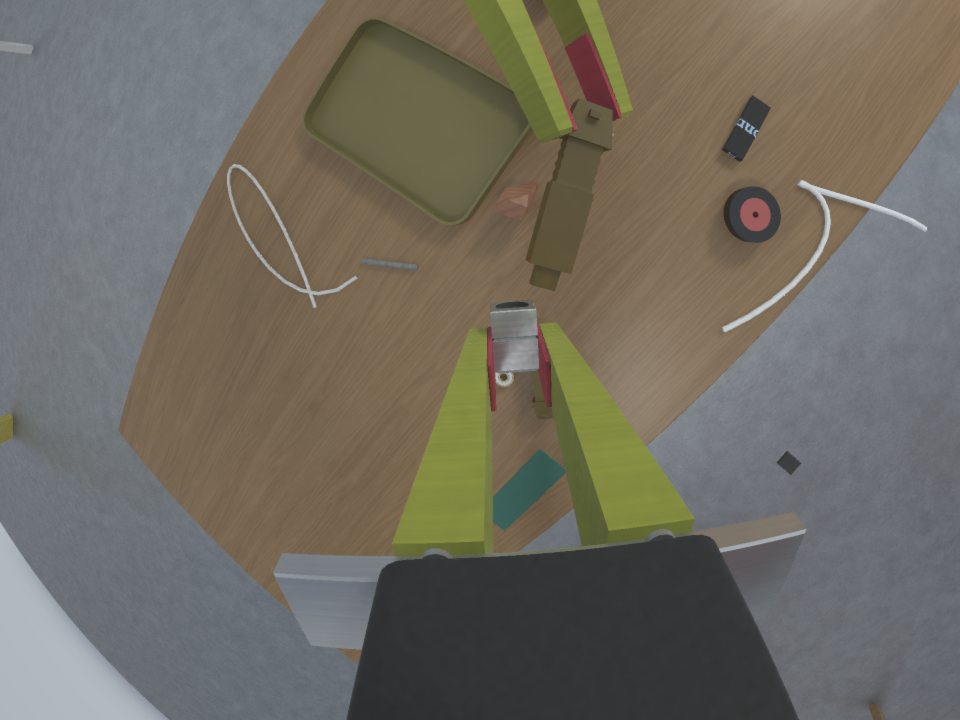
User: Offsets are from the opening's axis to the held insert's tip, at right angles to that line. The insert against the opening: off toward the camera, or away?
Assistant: away

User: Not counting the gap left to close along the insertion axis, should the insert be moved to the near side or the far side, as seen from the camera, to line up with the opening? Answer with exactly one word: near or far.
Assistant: near

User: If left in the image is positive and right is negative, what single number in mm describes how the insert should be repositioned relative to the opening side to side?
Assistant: +12.2 mm

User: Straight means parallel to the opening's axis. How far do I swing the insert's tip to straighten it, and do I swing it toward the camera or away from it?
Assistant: 3°, away from the camera

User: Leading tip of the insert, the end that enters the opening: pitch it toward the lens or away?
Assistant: Away

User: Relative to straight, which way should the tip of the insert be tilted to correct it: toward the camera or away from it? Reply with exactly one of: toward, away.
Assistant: away

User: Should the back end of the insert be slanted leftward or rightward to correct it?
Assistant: It should be slanted leftward.

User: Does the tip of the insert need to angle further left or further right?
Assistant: Further right
